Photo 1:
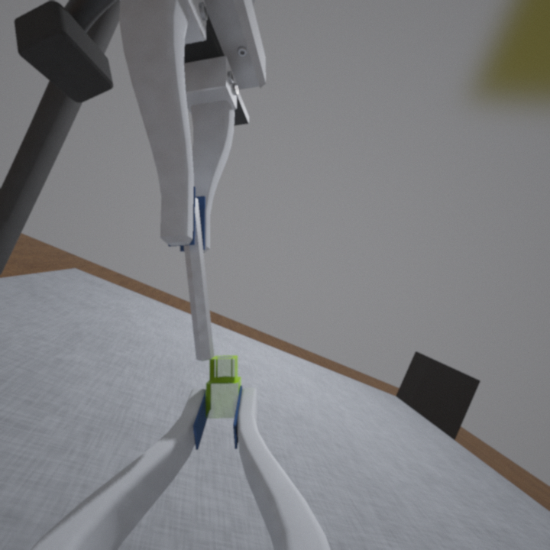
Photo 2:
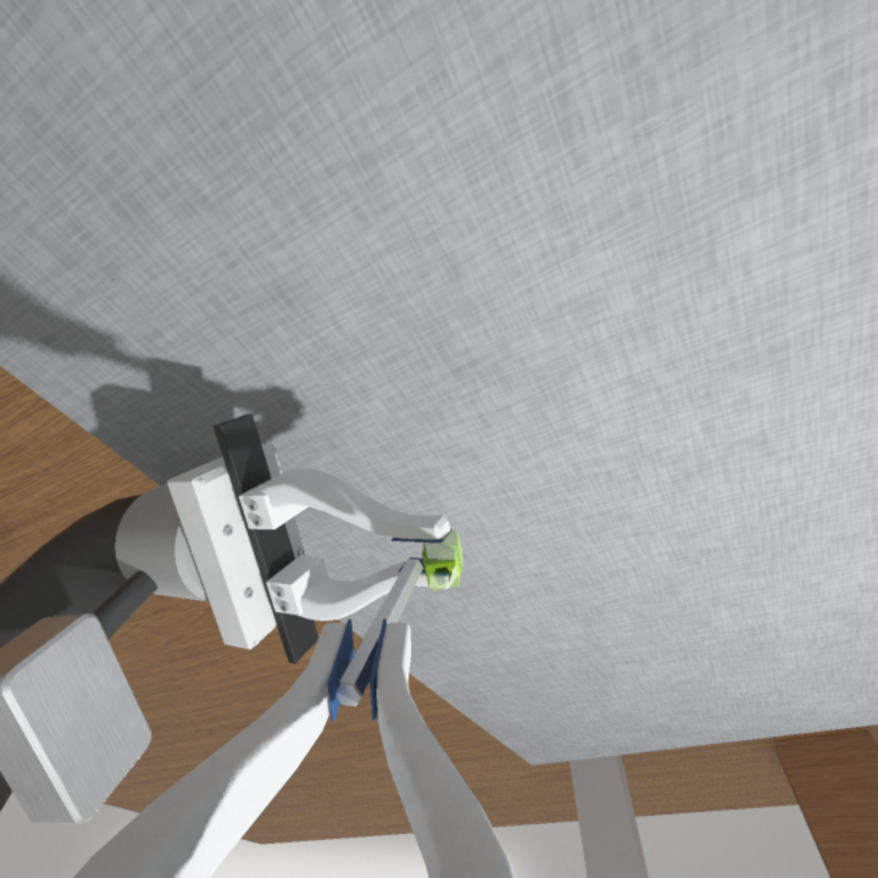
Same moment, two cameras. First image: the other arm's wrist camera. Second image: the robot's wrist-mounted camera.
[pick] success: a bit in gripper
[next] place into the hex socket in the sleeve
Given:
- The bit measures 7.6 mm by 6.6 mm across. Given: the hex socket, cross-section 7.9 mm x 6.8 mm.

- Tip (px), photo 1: (205, 358)
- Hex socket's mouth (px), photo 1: (224, 356)
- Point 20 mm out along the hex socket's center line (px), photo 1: (224, 312)
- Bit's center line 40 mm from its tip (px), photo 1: (195, 264)
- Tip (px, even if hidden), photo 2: (413, 566)
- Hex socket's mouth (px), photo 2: (442, 575)
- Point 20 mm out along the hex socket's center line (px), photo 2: (441, 607)
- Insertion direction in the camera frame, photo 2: [0.03, -0.26, 0.97]
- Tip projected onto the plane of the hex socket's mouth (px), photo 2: (413, 565)
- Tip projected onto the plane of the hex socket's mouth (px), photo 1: (205, 360)
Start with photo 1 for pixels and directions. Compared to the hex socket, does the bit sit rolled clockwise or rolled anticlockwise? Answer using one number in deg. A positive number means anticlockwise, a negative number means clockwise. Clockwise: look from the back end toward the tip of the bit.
-10
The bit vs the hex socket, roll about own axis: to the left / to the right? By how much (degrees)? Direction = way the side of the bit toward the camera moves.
Left, 10°
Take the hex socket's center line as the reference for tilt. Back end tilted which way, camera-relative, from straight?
Toward the camera.
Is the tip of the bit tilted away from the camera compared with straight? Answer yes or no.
yes
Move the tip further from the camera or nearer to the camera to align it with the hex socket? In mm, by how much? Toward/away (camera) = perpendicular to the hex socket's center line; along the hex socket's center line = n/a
Further, 8.3 mm
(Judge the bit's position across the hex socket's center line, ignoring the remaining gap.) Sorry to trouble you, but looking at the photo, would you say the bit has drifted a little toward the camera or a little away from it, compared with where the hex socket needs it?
toward
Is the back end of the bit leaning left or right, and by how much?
Left, 6°
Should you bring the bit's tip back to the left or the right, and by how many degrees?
The left, 6°
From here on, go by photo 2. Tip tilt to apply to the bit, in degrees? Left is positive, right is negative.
+10°
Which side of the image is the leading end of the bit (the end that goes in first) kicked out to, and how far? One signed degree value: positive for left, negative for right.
-10°
